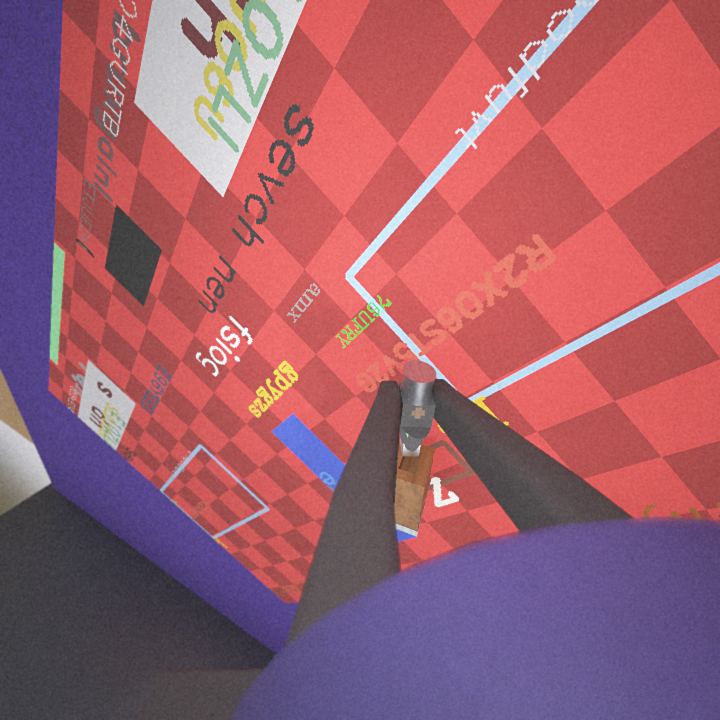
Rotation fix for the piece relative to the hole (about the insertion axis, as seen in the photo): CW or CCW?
CW
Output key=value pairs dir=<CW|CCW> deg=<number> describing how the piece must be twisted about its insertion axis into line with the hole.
dir=CW deg=22
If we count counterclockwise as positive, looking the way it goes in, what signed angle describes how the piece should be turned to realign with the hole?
-22°
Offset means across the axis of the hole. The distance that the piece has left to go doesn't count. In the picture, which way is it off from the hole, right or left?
left
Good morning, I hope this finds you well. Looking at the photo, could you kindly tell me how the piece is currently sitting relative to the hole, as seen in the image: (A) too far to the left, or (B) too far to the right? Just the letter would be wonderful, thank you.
A
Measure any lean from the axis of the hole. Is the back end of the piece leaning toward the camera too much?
No
